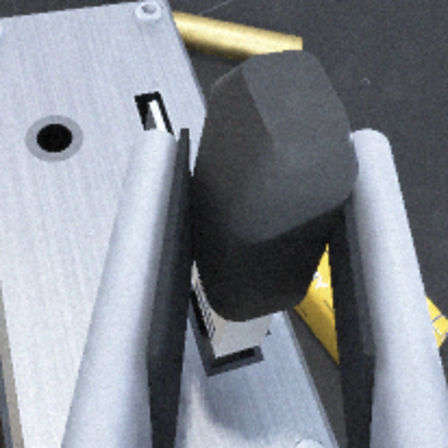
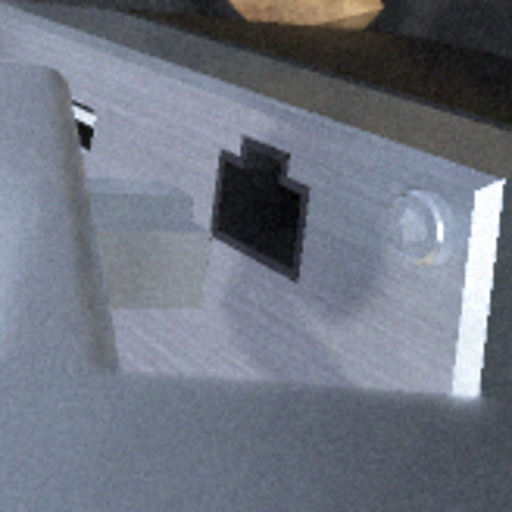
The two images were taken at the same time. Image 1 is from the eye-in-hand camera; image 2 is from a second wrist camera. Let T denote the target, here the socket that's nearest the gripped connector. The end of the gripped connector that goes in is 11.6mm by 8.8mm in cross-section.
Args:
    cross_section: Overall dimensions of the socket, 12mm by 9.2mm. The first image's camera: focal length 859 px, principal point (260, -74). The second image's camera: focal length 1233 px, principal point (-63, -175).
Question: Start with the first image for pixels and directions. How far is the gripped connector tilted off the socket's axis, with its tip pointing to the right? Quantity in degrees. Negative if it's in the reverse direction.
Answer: -0.1
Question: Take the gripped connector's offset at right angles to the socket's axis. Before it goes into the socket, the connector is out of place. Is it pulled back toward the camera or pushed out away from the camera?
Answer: Pulled back
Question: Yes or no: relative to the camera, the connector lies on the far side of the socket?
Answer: No
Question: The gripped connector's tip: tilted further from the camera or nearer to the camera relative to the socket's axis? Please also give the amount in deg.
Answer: 0.2° further
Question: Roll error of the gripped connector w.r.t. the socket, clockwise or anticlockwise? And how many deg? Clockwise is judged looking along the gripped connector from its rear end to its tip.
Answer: 0.0°
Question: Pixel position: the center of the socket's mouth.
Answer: (220, 322)
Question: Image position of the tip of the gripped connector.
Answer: (225, 310)
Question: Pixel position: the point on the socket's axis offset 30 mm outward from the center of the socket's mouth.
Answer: (256, 209)
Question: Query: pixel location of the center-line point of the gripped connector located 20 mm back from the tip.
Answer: (250, 230)
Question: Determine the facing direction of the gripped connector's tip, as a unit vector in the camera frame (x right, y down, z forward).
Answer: [-0.18, 0.76, 0.62]
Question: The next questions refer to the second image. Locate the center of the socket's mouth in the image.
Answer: (257, 212)
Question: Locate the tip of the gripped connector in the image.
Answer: (172, 248)
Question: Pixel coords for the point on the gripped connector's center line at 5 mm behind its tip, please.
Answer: (125, 247)
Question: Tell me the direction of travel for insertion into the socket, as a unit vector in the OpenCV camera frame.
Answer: [0.91, 0.14, 0.38]
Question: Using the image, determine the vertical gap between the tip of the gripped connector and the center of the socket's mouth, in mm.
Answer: 12
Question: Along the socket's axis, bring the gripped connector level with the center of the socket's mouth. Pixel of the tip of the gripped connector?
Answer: (277, 249)
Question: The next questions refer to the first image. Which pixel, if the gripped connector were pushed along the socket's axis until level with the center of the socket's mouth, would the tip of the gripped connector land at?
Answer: (212, 350)
